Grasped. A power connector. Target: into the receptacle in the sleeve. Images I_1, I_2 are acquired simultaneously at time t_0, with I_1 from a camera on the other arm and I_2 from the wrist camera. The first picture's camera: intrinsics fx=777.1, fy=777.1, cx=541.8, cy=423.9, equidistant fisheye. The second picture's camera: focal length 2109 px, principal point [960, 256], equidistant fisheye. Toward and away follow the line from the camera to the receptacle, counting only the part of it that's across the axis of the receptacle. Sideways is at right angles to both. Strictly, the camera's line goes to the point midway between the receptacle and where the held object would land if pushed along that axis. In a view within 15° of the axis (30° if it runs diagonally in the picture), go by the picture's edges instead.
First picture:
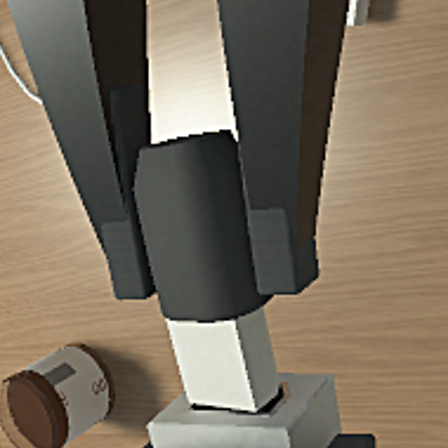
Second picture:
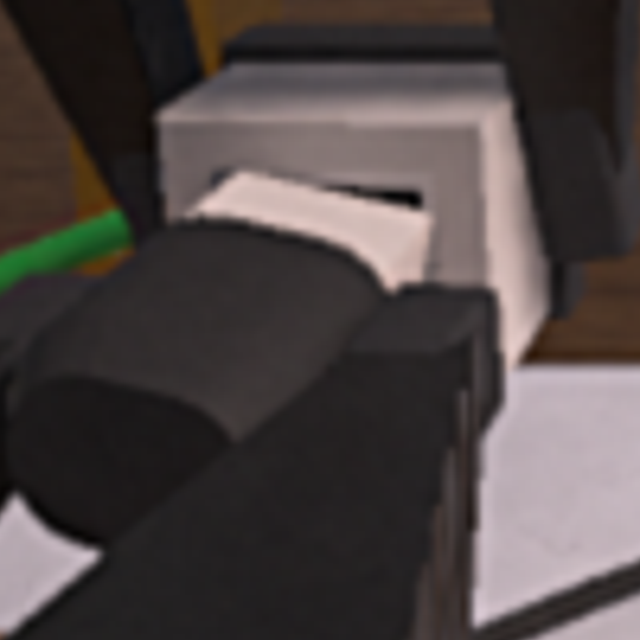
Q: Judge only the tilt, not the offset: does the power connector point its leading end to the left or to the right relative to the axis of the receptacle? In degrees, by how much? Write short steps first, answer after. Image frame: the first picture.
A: Leading end at [239, 394]
30 mm back along its center line: [201, 229]
If it were straight, that would be at [210, 227]
The difference has a component of 9.1 px to the left
At about 6.07 px/mm, that's 9.1 / 6.07 = 1.5 mm
Its rear end leans asin(1.5 / 30) = 3° that way, so its leading end points to the right
Answer: 3 deg right
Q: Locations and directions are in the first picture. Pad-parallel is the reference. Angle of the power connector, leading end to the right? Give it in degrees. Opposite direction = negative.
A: 2
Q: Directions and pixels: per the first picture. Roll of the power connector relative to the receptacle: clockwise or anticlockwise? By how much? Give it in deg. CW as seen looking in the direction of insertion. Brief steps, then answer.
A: Across its leading end, its midline runs from [221, 407] to [256, 381]
Matched to the receptacle, that would run from [226, 408] to [251, 381]
So it's rolled about 13° clockwise
Answer: 13 deg clockwise
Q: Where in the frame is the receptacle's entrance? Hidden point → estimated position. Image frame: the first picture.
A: [241, 397]
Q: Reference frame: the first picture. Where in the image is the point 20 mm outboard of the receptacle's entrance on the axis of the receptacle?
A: [221, 288]
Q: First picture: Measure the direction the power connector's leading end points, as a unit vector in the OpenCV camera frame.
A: [0.06, 0.87, 0.49]
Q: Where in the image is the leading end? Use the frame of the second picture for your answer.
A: [327, 253]
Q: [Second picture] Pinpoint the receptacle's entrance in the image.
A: [326, 251]
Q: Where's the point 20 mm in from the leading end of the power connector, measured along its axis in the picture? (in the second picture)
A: [250, 336]
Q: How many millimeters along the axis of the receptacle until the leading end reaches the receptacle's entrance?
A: 0.6 mm
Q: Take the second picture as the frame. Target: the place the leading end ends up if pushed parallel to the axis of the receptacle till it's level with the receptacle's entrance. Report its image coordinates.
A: [329, 250]
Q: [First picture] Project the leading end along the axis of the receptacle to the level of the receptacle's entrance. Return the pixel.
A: [239, 397]
